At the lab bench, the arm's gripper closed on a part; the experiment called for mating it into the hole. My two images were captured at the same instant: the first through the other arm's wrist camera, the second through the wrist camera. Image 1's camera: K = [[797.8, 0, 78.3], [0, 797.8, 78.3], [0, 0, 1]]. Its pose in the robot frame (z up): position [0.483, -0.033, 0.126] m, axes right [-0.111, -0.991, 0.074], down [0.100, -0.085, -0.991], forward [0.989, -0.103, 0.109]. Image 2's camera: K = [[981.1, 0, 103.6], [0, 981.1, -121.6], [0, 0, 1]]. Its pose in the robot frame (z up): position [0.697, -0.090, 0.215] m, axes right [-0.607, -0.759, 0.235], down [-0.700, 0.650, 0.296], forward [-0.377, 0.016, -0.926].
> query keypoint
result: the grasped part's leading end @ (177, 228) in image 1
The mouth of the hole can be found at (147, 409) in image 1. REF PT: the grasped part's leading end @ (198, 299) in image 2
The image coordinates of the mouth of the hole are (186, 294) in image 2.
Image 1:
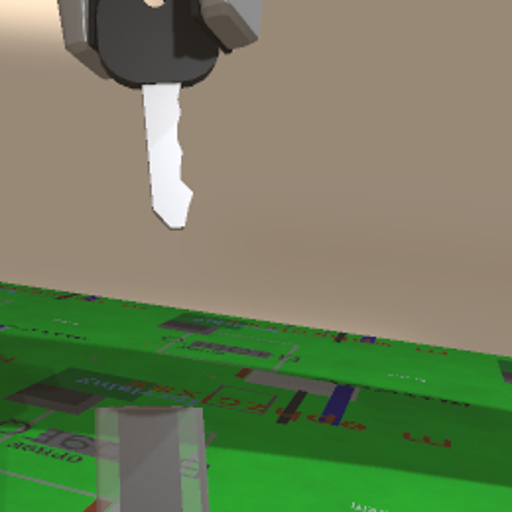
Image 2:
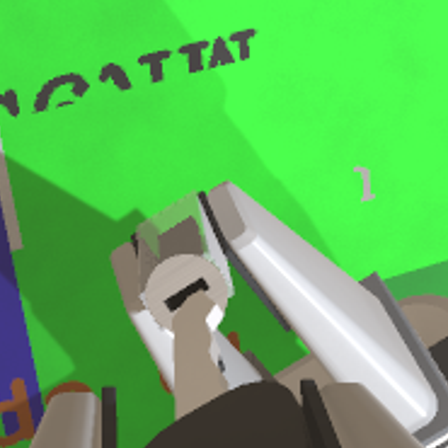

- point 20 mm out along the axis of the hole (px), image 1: (141, 252)
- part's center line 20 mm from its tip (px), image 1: (165, 108)
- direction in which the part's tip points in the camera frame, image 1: [0.04, 0.90, -0.44]
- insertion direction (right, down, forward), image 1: [0.00, 0.90, -0.45]
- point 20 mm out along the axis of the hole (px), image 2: (196, 364)
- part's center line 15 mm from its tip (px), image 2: (204, 366)
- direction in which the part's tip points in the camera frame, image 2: [0.05, -0.08, 1.00]
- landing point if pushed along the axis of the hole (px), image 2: (185, 217)
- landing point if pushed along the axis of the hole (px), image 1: (188, 415)

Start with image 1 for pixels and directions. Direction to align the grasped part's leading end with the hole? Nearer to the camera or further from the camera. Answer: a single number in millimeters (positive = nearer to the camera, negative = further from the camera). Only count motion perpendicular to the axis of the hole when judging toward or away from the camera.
11.0

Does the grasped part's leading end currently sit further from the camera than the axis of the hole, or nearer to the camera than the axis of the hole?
further

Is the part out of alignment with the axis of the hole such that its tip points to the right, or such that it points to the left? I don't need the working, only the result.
right

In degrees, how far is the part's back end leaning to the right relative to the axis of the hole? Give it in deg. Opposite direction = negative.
-2.3

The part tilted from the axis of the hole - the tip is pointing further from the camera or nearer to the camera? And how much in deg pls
further, 0.7°

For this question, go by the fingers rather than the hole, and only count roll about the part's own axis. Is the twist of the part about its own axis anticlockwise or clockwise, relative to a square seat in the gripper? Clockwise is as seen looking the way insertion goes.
anticlockwise
